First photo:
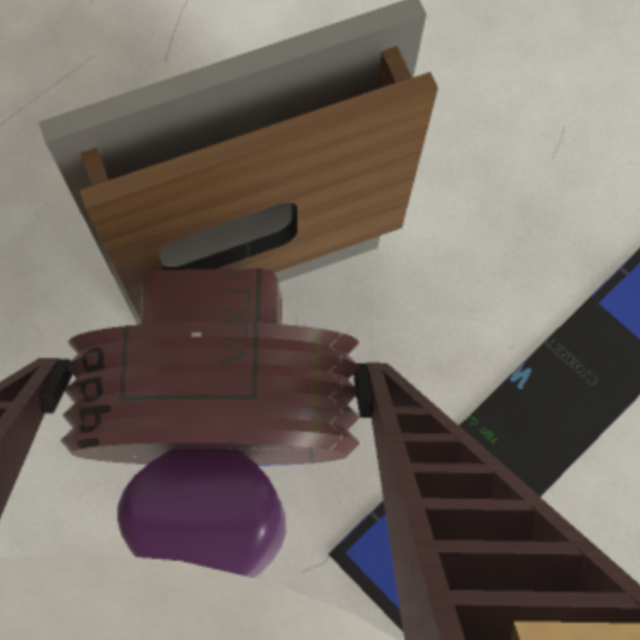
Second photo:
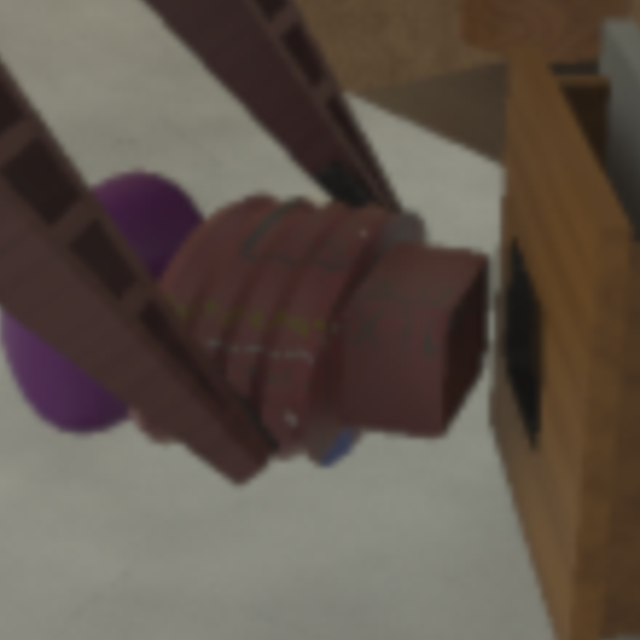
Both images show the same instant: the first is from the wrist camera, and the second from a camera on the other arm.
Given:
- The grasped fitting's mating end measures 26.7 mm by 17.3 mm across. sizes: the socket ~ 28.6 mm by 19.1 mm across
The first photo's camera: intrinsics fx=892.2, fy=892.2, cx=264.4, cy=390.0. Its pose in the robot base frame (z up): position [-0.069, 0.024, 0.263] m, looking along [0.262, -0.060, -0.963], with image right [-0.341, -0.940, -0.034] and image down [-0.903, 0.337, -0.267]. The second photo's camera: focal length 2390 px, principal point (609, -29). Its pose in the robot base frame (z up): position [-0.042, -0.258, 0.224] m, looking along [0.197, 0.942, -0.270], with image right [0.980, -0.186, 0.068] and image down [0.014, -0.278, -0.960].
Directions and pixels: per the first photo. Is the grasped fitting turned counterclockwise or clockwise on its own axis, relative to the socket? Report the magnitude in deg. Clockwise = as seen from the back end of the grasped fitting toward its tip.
3° counterclockwise
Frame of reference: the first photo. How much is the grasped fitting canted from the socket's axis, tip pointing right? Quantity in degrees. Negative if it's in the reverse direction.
21
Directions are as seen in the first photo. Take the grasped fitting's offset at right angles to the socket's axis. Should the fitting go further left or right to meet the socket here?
right
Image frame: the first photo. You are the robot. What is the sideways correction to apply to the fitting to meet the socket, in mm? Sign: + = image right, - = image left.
+6 mm
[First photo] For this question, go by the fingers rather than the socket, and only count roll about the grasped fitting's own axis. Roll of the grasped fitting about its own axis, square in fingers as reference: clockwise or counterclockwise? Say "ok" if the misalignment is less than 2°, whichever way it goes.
counterclockwise
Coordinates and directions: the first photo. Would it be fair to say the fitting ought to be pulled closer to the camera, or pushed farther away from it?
pulled
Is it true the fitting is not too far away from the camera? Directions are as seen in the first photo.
No
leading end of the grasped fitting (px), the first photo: (214, 284)
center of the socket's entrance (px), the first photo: (230, 243)
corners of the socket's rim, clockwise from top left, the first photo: (155, 246), (297, 197), (297, 240), (169, 285)
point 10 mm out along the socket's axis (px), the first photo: (247, 287)
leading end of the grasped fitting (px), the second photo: (467, 343)
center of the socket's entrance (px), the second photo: (523, 341)
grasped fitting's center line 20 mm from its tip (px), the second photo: (314, 324)
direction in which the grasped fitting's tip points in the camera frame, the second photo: [0.98, 0.10, -0.16]
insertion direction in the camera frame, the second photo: [0.98, 0.01, 0.20]
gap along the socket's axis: 6 mm
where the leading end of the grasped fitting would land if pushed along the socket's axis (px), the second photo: (515, 343)
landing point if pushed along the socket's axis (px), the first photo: (204, 258)
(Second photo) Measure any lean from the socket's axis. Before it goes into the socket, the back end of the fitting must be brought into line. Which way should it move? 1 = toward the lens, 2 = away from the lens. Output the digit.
1
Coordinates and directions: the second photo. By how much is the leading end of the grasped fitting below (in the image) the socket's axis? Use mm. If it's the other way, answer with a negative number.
0
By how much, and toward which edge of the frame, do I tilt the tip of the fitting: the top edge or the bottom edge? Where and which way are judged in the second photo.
8° toward the top edge
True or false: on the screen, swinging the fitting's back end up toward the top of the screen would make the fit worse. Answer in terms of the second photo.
True
